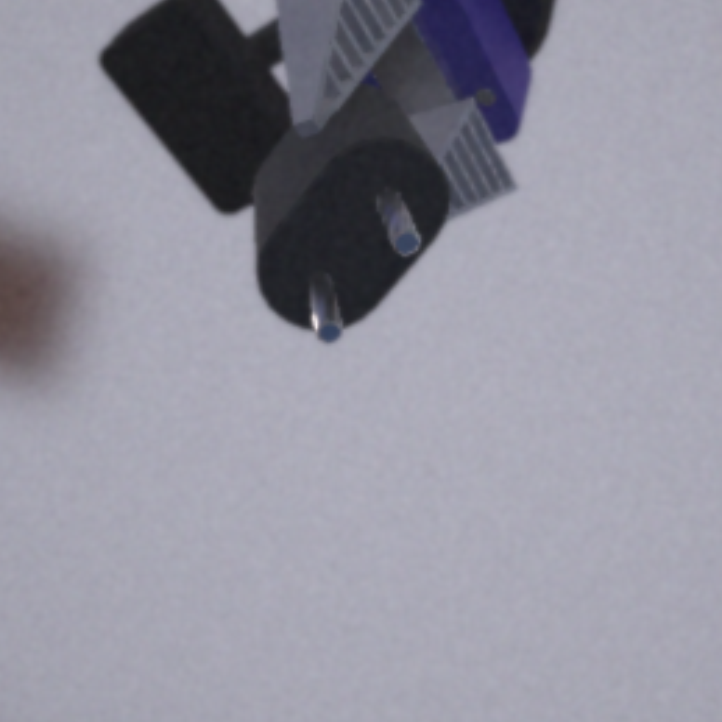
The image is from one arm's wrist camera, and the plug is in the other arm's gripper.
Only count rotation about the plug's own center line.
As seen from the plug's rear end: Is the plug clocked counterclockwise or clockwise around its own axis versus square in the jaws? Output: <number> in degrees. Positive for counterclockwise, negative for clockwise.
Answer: -21

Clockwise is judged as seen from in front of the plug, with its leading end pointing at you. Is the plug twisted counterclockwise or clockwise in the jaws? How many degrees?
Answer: counterclockwise, 21°
